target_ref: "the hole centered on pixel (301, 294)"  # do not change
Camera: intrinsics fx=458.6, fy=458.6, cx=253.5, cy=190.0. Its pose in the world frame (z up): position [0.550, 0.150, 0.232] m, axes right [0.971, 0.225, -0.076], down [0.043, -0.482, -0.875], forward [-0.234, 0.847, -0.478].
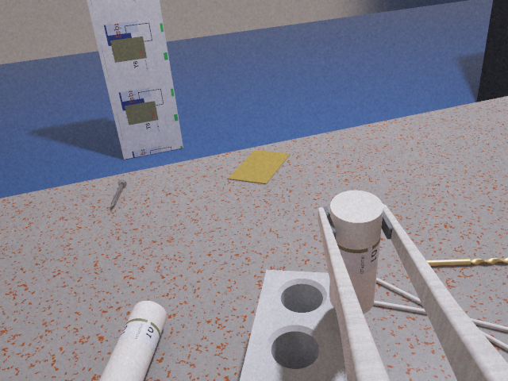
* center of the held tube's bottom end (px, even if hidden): (351, 299)
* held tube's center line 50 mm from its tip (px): (355, 217)
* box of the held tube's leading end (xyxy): [331, 284, 371, 315]
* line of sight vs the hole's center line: 48 deg
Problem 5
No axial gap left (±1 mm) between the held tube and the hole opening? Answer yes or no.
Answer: no
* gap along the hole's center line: 9 mm
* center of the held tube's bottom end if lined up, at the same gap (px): (301, 280)
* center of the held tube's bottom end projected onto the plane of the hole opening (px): (351, 314)
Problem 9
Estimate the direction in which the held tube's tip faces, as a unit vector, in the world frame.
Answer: [-0.01, 0.14, -0.99]
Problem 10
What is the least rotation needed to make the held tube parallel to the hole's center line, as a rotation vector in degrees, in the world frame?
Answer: [-8, -1, 0]
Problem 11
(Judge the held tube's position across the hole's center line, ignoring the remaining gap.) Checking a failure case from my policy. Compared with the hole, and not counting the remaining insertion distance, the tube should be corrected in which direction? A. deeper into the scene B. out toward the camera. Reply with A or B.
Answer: A
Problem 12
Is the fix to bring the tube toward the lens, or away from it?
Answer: Away from the lens, 12 mm.
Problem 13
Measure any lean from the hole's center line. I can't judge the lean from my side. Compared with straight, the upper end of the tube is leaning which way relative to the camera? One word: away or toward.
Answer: toward
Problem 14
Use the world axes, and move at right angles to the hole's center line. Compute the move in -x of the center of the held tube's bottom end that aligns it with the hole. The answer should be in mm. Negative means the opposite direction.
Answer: 25
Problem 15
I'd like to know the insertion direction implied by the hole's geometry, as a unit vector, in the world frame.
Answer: [0.00, 0.00, -1.00]
